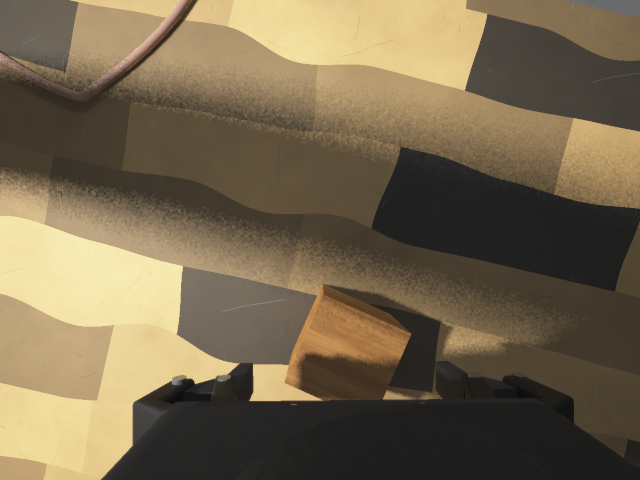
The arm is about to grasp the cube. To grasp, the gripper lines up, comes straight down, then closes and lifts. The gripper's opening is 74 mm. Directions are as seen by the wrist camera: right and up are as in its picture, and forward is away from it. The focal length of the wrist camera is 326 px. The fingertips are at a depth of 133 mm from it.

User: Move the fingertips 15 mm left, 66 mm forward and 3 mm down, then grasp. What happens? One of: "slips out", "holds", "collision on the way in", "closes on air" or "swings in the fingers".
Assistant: collision on the way in

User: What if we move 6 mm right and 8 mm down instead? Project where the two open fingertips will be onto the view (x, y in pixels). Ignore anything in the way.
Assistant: [268, 397] and [450, 395]

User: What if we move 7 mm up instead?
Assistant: [254, 361] and [436, 360]

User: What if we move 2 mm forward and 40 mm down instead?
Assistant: [254, 473] and [433, 471]

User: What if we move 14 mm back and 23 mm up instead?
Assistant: [245, 331] and [449, 329]
